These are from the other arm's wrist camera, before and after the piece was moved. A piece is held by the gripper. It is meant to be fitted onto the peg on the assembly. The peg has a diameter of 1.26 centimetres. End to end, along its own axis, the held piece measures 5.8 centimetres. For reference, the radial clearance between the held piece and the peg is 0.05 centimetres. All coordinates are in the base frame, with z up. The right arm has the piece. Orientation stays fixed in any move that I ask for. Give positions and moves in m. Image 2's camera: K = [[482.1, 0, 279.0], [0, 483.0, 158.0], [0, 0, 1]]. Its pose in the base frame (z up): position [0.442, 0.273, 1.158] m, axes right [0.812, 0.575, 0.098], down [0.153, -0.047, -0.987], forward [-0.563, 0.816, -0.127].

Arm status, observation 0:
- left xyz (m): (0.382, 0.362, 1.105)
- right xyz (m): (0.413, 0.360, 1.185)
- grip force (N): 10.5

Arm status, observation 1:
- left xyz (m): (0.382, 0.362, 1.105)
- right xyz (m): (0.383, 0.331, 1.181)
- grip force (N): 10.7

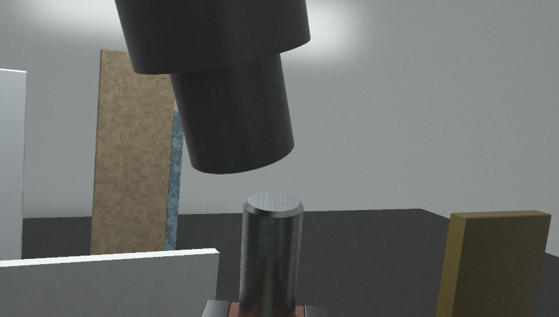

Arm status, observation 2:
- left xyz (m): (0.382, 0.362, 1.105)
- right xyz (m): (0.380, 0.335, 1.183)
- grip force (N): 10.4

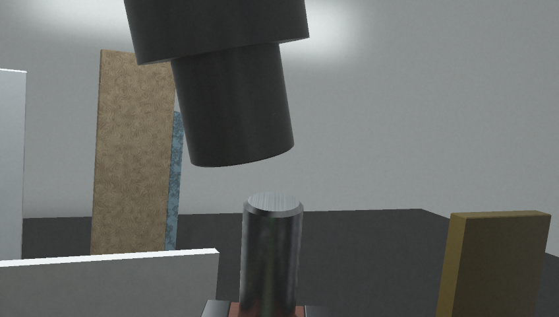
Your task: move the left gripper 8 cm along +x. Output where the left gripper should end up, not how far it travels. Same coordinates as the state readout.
(0.462, 0.362, 1.105)
